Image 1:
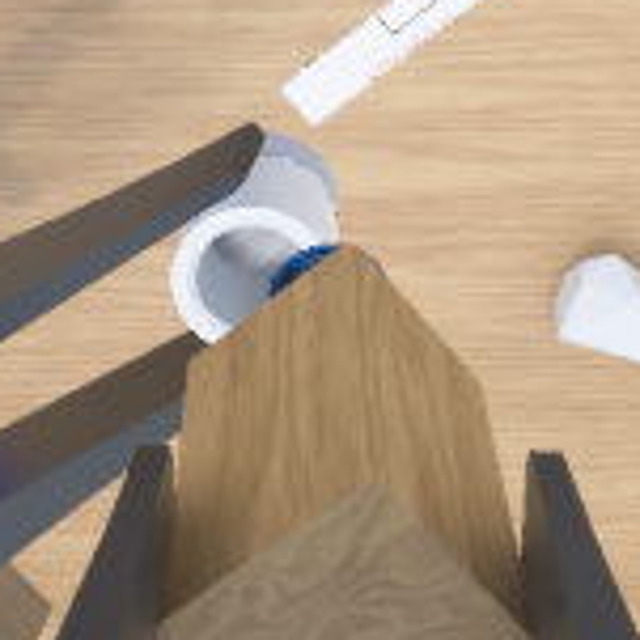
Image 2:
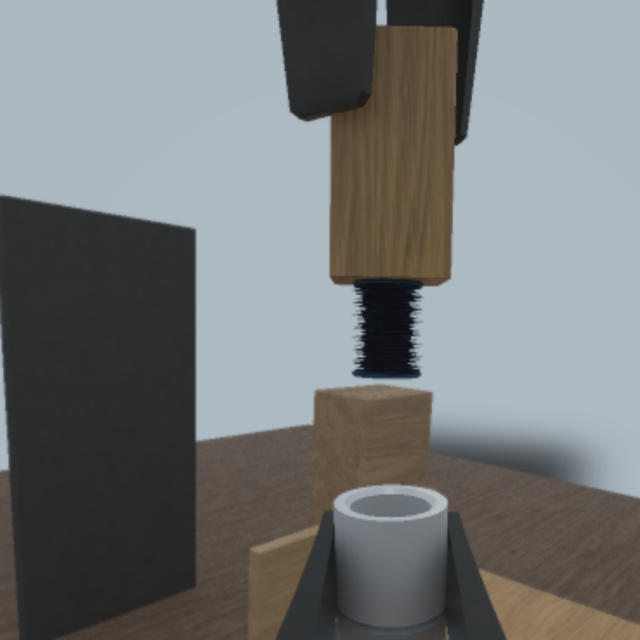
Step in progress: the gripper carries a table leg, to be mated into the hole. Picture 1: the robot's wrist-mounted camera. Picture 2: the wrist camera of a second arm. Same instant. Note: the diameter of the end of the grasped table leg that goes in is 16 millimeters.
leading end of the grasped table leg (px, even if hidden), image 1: (330, 298)
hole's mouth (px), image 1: (253, 283)
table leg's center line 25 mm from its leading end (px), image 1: (336, 398)
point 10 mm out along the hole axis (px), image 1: (248, 314)
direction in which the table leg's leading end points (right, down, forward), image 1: [0.01, -0.40, 0.92]
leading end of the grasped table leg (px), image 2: (386, 376)
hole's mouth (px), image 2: (390, 501)
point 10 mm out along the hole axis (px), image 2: (390, 454)
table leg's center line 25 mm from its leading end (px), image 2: (388, 260)
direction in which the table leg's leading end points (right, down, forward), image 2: [-0.01, 0.99, 0.16]
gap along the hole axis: 24.2 mm
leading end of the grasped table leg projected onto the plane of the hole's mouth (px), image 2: (387, 481)
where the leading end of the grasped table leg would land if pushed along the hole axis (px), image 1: (333, 223)

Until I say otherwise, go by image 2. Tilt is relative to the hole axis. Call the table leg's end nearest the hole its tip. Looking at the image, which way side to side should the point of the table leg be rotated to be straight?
Right

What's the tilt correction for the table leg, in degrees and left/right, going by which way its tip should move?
1.6° right

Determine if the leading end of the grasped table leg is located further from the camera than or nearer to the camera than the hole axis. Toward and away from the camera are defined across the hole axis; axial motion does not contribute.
further

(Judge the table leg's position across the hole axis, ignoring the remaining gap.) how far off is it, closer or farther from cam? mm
farther, 14.8 mm

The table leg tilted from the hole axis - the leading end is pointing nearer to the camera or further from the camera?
nearer

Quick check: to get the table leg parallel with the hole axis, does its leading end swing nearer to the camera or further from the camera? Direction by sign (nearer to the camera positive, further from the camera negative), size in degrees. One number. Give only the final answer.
-1.7
